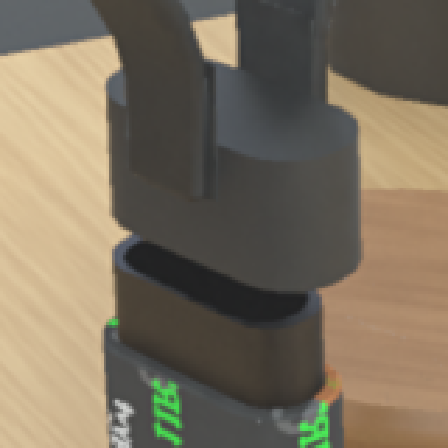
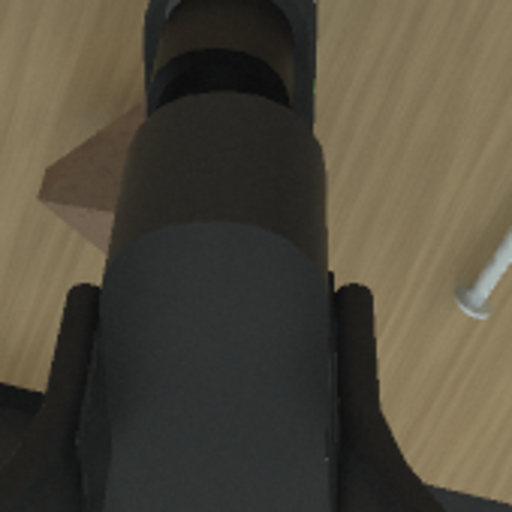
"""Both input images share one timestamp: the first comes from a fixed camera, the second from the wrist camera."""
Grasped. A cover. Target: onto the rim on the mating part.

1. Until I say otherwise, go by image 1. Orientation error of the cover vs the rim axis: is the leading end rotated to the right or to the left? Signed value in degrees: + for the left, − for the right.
1
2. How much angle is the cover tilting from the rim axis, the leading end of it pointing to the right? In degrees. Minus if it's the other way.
-1
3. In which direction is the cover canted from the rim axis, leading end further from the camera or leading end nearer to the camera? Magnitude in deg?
1° nearer
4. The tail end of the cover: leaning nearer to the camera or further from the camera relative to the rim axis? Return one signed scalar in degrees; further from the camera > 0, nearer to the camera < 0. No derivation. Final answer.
1
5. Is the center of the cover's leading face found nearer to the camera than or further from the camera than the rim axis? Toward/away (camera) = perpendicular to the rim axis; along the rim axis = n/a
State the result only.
nearer
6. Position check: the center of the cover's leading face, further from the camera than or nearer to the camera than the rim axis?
nearer
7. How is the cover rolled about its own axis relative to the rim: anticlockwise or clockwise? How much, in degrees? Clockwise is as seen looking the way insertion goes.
1° anticlockwise
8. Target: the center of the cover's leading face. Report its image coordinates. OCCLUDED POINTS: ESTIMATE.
(233, 234)
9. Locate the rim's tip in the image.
(214, 276)
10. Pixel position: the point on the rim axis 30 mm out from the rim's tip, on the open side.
(205, 110)
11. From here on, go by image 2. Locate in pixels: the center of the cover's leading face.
(228, 256)
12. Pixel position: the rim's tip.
(220, 190)
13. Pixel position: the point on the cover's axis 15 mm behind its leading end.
(221, 346)
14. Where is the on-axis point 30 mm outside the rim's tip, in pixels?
(196, 368)
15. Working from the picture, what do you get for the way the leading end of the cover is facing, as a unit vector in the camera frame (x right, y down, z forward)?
[0.00, -0.49, 0.87]
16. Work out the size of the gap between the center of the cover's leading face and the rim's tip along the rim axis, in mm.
8
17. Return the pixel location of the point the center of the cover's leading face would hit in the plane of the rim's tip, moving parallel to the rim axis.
(233, 212)
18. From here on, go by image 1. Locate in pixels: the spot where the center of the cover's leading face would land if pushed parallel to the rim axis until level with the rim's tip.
(236, 279)
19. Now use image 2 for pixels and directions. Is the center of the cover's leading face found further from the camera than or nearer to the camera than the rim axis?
further
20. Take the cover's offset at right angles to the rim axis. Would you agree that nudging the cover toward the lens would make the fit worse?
No
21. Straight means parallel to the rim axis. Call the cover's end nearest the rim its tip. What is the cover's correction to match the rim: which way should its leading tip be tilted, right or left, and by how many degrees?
Right, 2 degrees
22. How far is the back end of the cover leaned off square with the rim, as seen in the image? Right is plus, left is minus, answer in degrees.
2°
